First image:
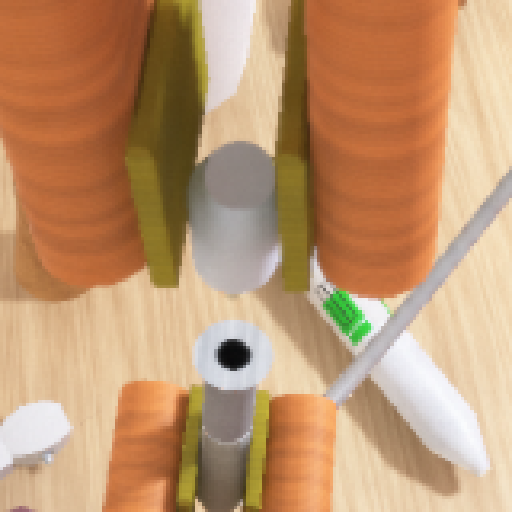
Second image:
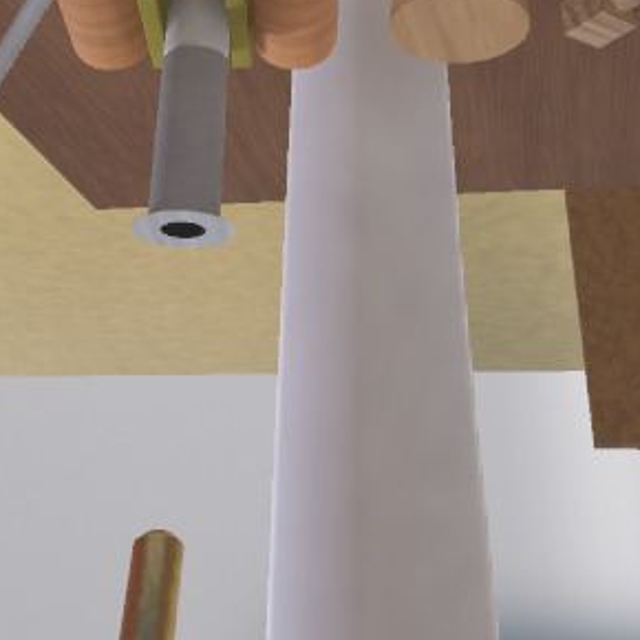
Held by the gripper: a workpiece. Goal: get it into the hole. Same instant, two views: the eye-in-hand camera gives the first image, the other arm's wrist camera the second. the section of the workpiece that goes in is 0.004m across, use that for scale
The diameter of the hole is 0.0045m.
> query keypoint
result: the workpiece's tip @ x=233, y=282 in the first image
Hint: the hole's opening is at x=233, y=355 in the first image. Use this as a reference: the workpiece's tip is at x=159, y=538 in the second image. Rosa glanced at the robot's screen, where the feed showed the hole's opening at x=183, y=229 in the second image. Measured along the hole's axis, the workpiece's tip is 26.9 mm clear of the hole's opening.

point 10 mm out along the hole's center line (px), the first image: x=237, y=317
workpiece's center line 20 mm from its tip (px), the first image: x=235, y=248
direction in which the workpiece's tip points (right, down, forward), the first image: [-0.14, 0.23, 0.96]
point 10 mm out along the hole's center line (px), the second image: x=175, y=334
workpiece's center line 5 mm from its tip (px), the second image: x=150, y=608
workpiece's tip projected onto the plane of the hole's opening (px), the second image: x=184, y=210
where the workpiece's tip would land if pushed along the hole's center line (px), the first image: x=224, y=390

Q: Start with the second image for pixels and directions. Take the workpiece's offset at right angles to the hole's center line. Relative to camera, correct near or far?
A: Far

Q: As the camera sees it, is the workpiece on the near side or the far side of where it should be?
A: the near side

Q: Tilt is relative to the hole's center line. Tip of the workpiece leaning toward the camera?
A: No

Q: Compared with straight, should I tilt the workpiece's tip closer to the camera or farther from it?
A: Closer to the camera.
